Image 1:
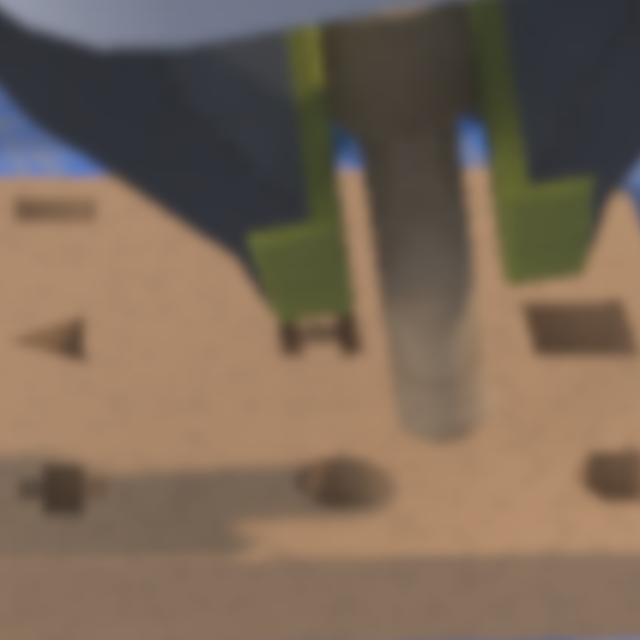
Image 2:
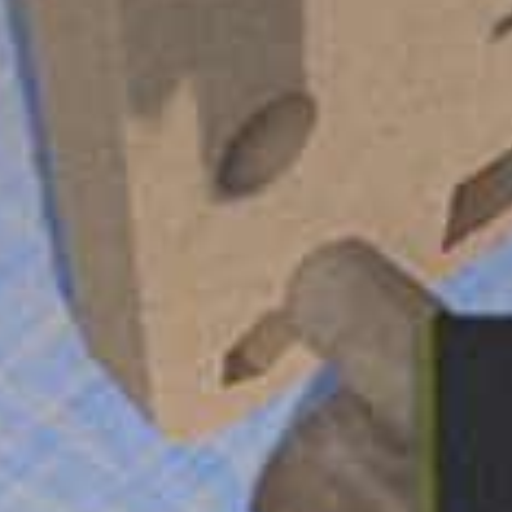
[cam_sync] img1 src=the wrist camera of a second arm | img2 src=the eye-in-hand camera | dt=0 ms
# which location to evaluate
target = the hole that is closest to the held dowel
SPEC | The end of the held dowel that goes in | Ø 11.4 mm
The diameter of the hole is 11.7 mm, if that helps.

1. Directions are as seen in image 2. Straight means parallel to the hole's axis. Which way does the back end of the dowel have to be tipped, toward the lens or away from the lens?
Away from the lens

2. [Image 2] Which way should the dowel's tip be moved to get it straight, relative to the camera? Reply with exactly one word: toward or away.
toward

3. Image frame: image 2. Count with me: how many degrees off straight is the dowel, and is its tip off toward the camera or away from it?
9 degrees, away from the camera.

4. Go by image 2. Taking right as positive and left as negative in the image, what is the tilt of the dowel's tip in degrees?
-6°

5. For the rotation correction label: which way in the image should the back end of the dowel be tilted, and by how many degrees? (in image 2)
Left, 6°

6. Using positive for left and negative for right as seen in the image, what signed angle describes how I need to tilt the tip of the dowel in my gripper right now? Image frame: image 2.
-6°

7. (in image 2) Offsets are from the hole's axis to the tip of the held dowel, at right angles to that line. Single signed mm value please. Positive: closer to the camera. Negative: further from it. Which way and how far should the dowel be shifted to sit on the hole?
10.4

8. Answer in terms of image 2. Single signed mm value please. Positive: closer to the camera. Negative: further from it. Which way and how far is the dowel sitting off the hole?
-10.4

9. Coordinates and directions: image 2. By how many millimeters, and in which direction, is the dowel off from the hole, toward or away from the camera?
10.4 mm away from the camera

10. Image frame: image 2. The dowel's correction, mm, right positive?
5.6 mm

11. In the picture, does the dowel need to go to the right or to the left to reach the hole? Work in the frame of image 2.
It needs to go to the right.
